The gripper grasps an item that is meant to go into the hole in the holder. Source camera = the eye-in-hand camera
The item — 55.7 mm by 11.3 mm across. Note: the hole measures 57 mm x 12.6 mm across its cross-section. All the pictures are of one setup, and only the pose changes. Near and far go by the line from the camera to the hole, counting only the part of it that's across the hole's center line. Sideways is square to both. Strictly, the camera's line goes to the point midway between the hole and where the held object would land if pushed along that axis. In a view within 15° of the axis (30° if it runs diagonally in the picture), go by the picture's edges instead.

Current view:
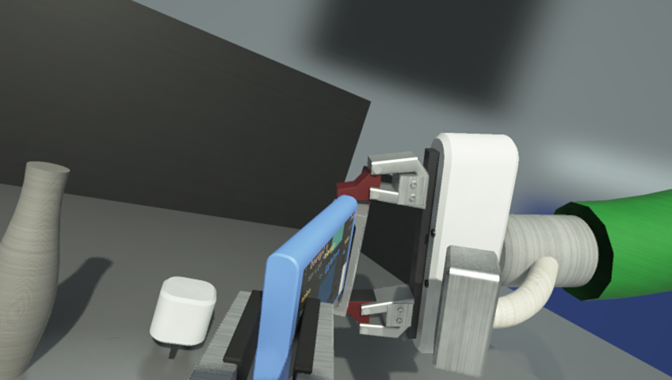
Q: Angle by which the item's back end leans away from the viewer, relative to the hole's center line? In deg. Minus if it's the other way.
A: -1
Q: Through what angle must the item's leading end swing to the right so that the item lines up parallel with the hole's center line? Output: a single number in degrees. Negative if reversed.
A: -7
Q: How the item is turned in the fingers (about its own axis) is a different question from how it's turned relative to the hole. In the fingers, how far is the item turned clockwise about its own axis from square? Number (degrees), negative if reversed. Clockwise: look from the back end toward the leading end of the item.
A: +1
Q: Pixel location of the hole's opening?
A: (337, 264)
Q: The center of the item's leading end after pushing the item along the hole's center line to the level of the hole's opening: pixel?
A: (343, 237)

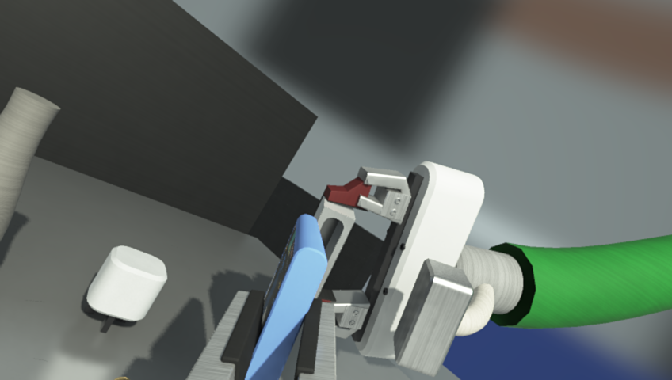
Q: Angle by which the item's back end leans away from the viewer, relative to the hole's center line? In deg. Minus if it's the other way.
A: -9
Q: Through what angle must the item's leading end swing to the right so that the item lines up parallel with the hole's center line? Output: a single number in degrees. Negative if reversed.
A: +3
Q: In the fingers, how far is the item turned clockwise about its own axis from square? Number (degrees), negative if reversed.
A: +15
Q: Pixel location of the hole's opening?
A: (317, 260)
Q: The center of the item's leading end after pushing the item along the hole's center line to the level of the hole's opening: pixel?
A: (294, 247)

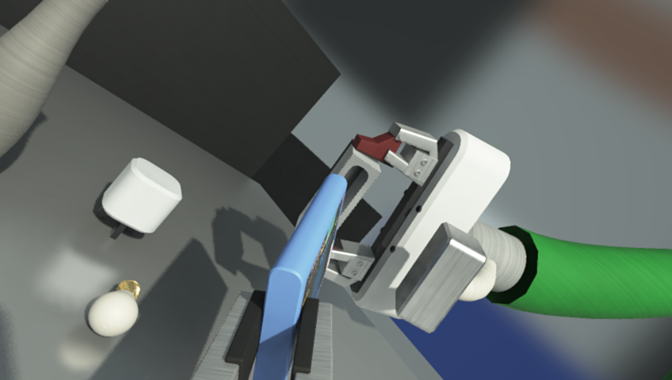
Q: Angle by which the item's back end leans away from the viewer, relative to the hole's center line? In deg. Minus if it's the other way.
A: +6
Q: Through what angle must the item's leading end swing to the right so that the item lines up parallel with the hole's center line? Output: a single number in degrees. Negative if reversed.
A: -8
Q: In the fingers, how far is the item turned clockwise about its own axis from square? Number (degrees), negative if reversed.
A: +3
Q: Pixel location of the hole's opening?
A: (335, 205)
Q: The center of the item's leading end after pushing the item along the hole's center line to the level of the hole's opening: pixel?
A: (330, 201)

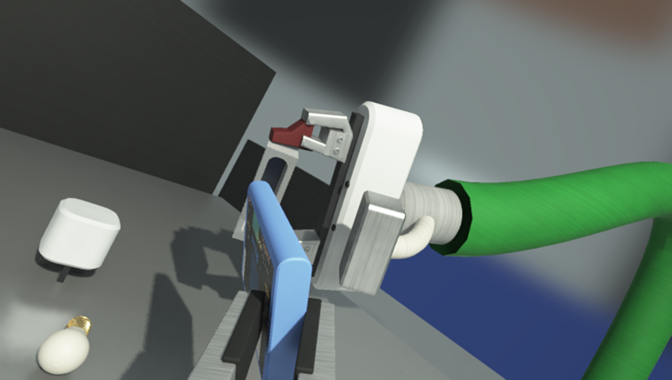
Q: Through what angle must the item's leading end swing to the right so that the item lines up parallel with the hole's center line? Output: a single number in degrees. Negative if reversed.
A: +12
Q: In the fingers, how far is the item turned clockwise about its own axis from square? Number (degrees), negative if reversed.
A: 0
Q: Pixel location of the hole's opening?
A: (264, 199)
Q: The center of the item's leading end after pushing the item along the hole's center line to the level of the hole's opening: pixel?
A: (262, 202)

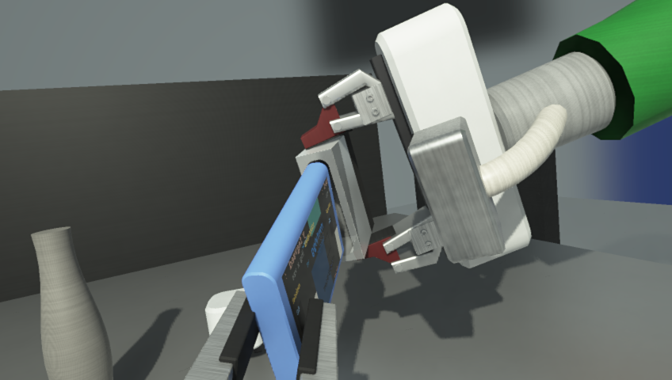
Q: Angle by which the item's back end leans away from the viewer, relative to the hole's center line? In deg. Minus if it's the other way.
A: +6
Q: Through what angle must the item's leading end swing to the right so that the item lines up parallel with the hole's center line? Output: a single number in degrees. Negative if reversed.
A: +5
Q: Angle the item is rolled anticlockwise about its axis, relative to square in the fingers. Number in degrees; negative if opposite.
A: +18
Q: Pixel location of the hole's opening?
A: (330, 209)
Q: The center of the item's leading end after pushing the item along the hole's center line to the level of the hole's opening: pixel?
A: (329, 205)

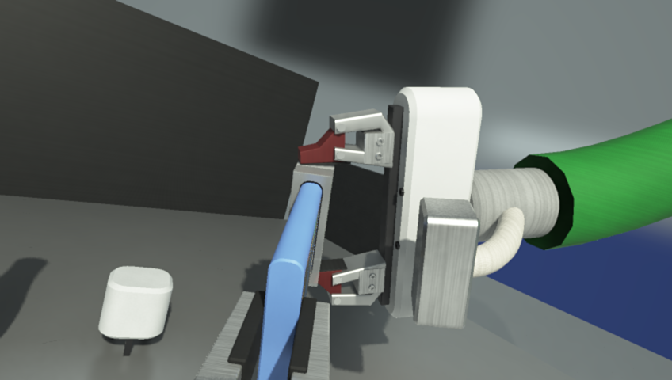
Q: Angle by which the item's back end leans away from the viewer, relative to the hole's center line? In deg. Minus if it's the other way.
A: 0
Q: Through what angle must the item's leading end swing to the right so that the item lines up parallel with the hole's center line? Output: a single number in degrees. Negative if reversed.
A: 0
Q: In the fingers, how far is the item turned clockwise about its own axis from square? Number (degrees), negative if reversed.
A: 0
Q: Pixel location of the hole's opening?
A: (305, 231)
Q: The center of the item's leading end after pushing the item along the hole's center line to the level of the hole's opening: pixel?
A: (305, 231)

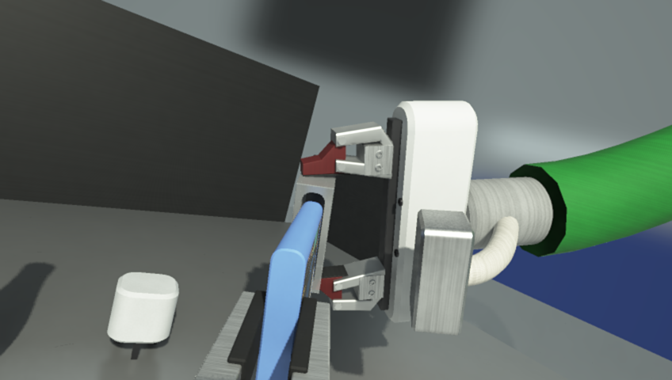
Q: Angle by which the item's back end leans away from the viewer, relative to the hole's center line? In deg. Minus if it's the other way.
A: -8
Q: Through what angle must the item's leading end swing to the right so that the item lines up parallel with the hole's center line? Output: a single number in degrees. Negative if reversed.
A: -2
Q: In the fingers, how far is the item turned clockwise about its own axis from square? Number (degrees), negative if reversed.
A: 0
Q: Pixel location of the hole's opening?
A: (308, 240)
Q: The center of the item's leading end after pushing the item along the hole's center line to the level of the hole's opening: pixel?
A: (307, 245)
